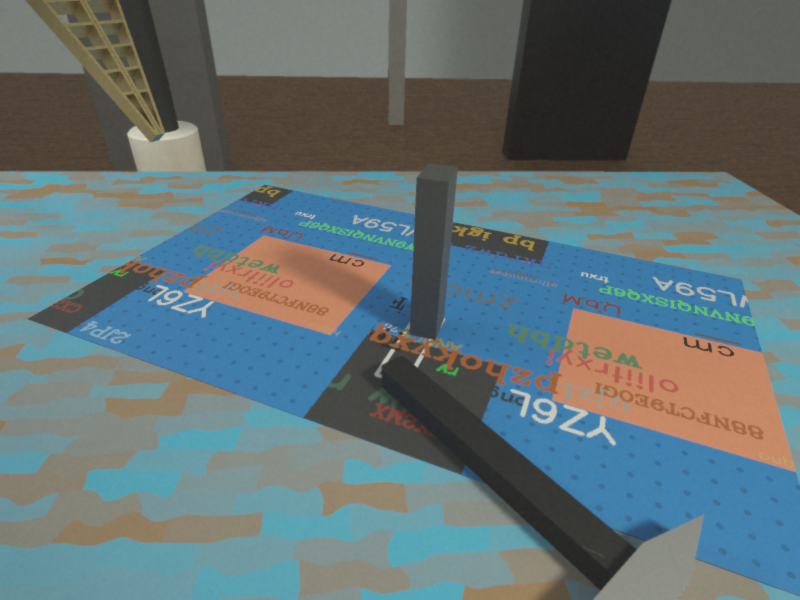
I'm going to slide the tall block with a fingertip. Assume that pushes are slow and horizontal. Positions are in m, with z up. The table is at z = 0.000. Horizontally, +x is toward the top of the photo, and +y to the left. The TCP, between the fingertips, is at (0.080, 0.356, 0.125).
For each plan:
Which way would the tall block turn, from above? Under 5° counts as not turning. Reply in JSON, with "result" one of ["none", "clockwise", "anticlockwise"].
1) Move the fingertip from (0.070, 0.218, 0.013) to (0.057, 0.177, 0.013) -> {"result": "clockwise"}
